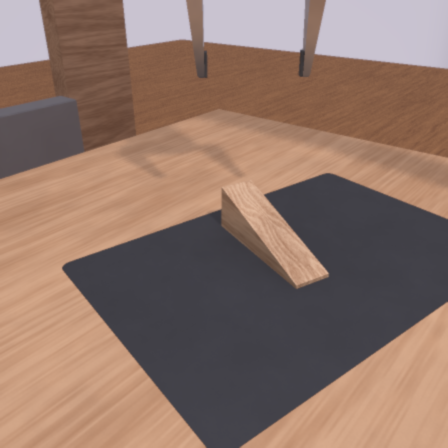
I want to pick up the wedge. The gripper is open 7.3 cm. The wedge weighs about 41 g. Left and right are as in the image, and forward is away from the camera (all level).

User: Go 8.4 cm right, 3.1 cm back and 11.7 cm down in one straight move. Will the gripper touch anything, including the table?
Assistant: No
